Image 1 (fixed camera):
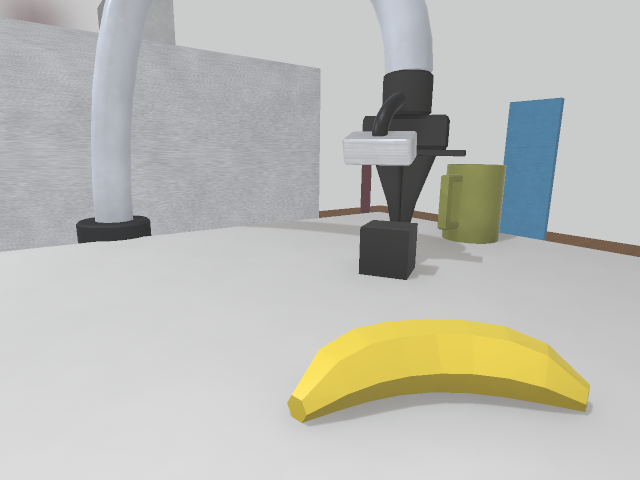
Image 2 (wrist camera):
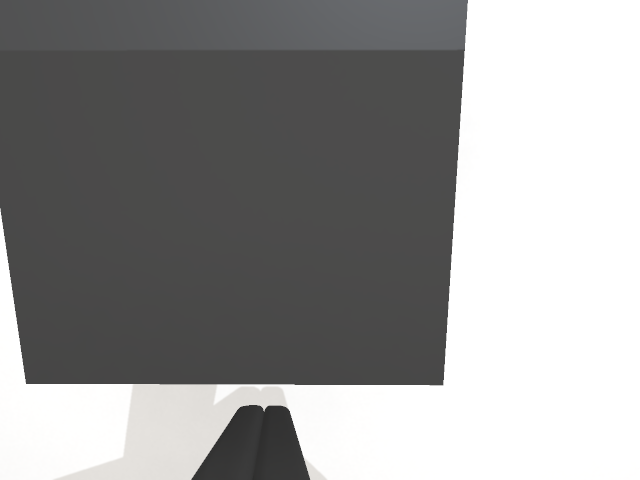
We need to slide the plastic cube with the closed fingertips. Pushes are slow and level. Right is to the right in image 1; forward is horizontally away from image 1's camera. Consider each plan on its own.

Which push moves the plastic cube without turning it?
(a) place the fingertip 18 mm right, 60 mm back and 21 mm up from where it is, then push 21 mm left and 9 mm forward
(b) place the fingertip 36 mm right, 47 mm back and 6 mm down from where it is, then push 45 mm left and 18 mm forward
(a)
